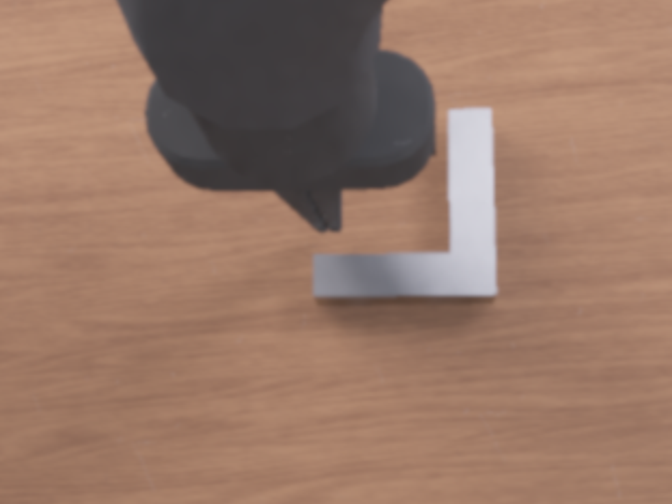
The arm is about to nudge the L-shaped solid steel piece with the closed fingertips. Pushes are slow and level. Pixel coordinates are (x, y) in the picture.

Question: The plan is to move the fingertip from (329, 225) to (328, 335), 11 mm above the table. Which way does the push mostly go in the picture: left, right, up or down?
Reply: down

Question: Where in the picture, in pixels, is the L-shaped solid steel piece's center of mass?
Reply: (435, 236)

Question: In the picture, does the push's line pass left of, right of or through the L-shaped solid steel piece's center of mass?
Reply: Left of it

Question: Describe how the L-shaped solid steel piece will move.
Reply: It slides, and turns counterclockwise by about 30° (seen from above).
